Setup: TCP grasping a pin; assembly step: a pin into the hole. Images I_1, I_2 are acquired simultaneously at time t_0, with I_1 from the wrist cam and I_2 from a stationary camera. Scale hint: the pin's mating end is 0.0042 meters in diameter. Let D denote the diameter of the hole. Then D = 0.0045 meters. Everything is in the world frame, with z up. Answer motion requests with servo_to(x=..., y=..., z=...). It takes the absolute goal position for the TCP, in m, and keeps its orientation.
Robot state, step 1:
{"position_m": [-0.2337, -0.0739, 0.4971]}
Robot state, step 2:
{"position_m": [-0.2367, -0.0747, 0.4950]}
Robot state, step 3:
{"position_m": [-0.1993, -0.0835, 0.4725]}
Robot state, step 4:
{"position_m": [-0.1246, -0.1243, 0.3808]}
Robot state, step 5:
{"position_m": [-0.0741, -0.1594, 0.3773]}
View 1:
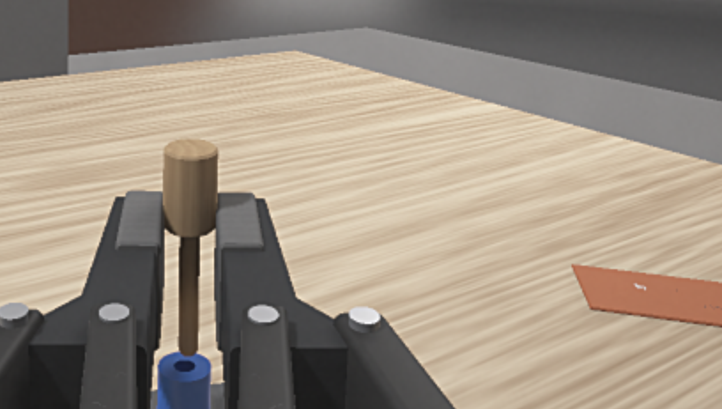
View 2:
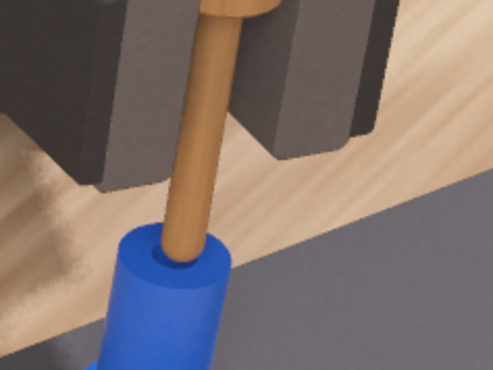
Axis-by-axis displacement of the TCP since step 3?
[0.1252, -0.0759, -0.0952]

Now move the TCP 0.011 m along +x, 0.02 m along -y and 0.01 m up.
servo_to(x=-0.0631, y=-0.1794, z=0.3873)
